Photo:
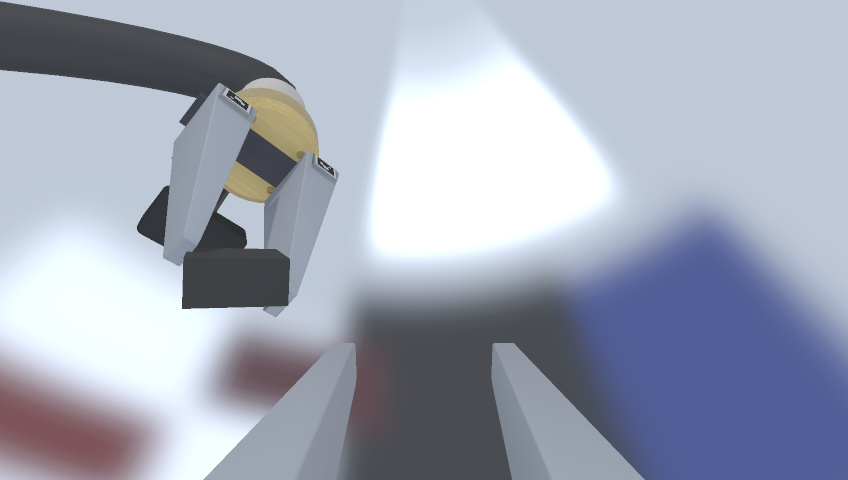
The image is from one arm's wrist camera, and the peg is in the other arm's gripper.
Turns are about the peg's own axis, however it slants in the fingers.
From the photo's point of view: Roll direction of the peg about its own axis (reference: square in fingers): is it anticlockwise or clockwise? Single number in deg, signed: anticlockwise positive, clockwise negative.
31
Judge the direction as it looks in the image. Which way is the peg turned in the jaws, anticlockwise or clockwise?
Anticlockwise
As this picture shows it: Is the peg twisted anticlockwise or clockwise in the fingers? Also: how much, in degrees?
31° anticlockwise
